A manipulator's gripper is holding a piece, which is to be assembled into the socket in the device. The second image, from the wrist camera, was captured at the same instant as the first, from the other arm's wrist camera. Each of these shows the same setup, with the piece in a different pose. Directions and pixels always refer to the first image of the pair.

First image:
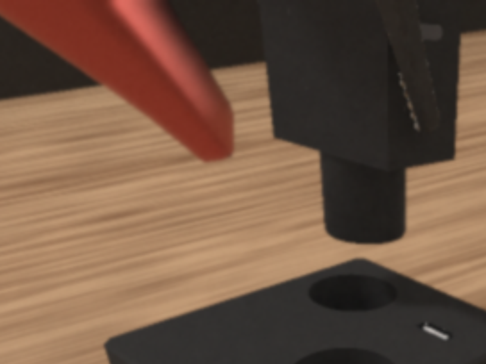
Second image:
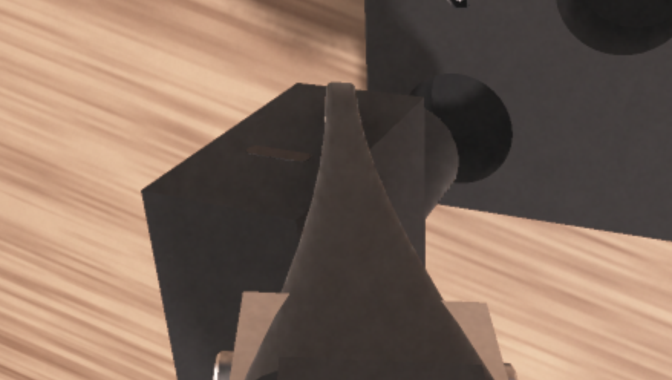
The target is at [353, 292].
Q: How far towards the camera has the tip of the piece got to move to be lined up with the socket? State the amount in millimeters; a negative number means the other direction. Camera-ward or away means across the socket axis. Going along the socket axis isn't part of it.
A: 3.3
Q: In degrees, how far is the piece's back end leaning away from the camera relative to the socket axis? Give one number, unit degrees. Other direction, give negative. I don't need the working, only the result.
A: 2

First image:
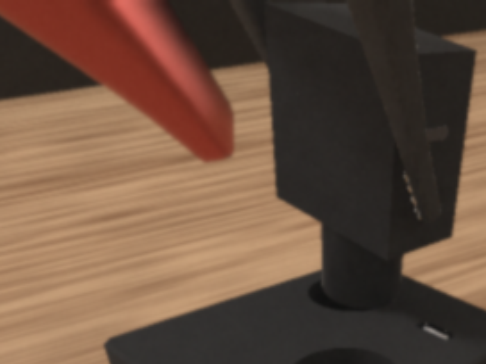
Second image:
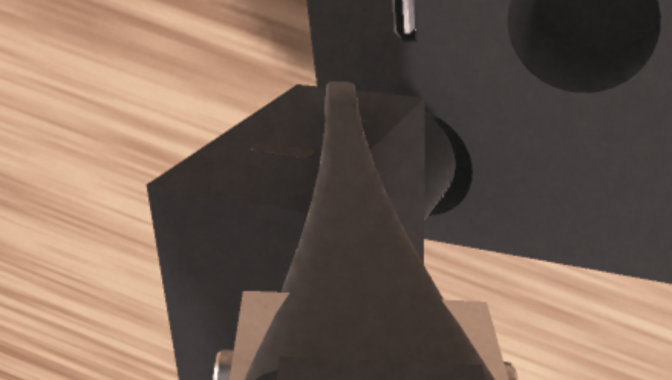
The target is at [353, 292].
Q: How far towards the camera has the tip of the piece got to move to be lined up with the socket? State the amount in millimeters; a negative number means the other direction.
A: -1.0
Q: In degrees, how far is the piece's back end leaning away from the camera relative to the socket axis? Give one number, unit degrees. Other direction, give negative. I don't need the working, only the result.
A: -5

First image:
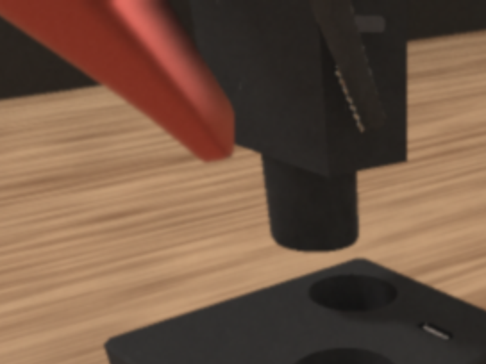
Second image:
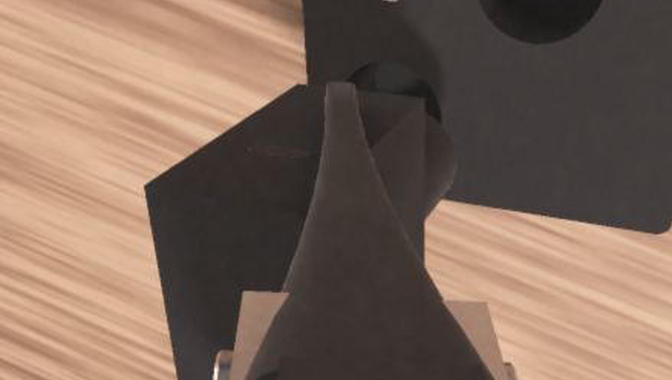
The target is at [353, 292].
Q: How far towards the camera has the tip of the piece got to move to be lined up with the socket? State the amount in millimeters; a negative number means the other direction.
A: -9.7
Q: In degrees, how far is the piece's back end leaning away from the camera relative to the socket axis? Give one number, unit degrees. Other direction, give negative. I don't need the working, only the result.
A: 0

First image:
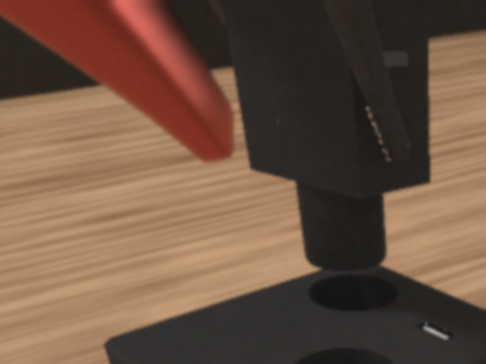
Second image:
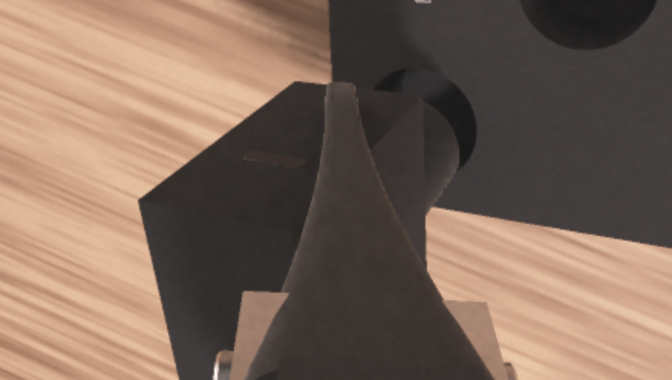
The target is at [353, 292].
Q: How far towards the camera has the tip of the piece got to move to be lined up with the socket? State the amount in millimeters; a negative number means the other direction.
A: -1.5
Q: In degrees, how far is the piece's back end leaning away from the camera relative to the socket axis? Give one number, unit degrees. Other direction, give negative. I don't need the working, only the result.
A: 3
